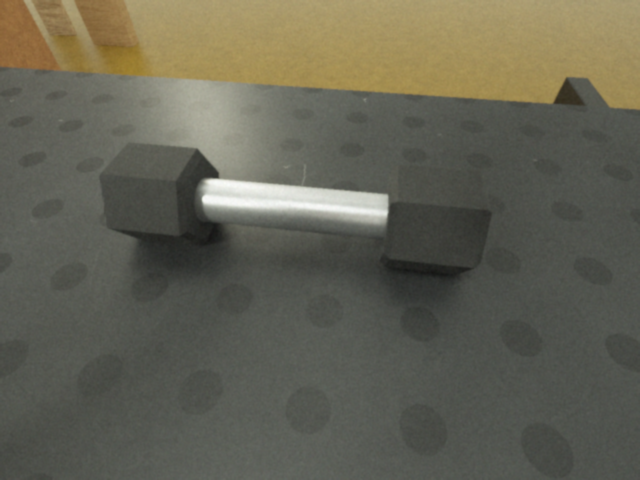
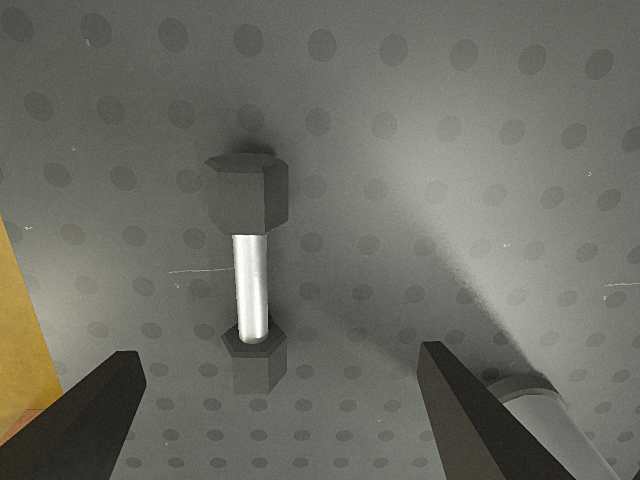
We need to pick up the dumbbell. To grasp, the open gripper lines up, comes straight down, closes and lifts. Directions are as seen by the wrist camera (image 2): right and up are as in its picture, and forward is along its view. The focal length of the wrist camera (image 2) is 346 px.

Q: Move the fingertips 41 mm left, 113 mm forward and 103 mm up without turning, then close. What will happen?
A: It slips out as the fingers close.

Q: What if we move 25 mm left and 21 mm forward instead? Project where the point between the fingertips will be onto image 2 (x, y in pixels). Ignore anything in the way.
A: (224, 343)

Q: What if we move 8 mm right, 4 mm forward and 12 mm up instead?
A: (307, 324)

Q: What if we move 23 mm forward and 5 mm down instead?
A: (288, 355)

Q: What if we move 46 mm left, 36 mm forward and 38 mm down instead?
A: (185, 419)
